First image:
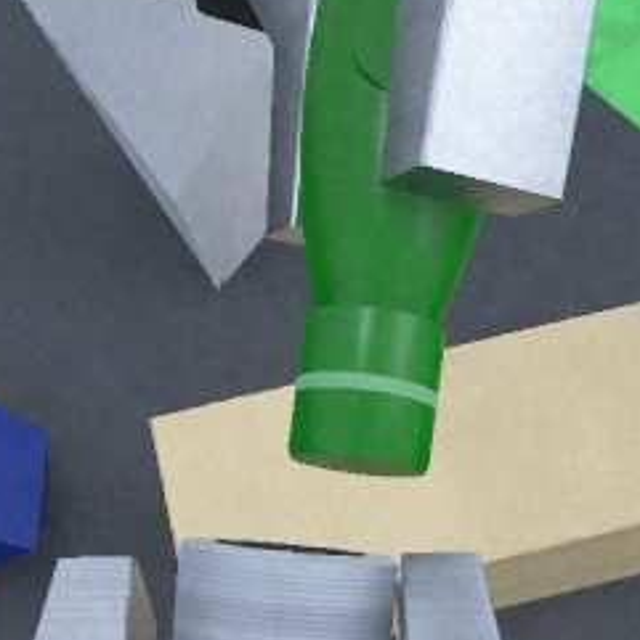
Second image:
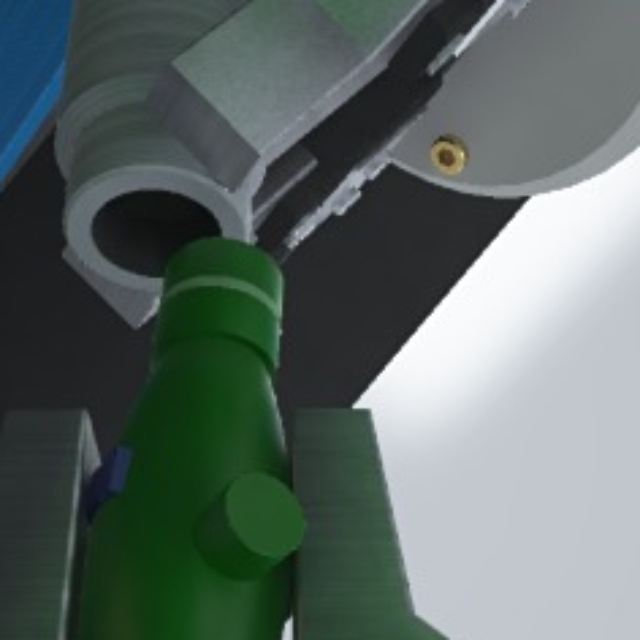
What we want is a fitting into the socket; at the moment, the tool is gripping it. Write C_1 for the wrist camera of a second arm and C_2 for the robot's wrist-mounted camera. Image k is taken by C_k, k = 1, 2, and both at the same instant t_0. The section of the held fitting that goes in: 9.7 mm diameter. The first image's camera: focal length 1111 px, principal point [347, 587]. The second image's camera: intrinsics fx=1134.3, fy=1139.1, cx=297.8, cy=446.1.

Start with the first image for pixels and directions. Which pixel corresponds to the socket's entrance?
[290, 547]
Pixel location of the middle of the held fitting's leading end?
[357, 466]
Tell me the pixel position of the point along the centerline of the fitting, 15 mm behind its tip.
[385, 250]
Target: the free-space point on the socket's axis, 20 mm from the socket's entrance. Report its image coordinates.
[315, 270]
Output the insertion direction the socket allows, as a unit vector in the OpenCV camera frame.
[-0.09, 0.99, 0.08]
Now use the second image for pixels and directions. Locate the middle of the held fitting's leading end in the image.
[224, 278]
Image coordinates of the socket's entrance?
[157, 235]
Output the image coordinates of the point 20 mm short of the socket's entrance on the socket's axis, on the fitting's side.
[144, 435]
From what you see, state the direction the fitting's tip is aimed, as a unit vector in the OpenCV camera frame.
[0.05, -0.82, 0.58]
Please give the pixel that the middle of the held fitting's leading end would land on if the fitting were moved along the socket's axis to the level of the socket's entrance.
[225, 220]
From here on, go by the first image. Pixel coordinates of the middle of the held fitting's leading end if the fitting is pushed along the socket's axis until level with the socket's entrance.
[348, 556]
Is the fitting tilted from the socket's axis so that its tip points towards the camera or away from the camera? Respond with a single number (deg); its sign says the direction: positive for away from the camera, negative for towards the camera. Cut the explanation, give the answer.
-5
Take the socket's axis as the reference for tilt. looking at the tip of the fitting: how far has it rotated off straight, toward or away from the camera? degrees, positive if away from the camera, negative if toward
-5°
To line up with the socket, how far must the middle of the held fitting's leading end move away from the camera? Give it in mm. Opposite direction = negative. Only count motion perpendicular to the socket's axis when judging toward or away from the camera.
4.6
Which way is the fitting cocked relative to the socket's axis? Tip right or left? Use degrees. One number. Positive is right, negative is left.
-2
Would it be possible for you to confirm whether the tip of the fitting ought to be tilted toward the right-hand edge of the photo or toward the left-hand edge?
It ought to be tilted toward the right-hand edge.
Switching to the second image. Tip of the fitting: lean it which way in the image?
Left
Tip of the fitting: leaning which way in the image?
Right
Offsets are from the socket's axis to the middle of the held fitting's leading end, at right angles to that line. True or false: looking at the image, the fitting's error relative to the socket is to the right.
True
